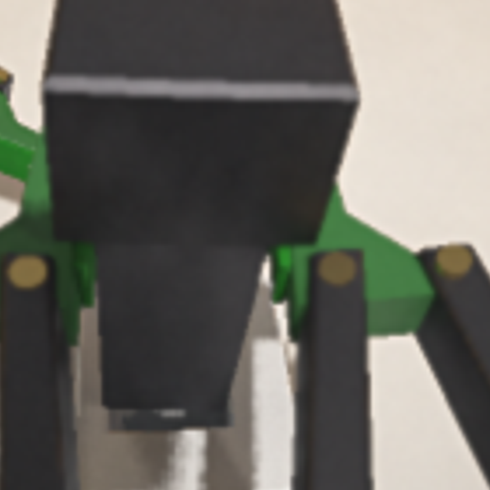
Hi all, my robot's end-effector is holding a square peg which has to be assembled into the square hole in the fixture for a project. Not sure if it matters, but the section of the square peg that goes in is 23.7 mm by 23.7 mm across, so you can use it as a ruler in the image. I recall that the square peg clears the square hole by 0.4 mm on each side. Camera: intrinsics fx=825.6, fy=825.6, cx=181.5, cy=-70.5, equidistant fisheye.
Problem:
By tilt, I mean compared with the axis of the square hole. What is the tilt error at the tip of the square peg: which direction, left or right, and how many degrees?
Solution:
Left, 5°
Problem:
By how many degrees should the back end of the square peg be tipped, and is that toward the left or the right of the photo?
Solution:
5°, toward the left.
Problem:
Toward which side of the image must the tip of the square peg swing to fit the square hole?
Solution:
Right
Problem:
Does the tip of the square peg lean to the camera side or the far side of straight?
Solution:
It leans to the far side, by 12°.
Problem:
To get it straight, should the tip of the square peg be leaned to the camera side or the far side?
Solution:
Lean it 12° to the camera side.
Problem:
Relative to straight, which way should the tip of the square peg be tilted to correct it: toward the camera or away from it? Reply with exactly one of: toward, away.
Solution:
toward
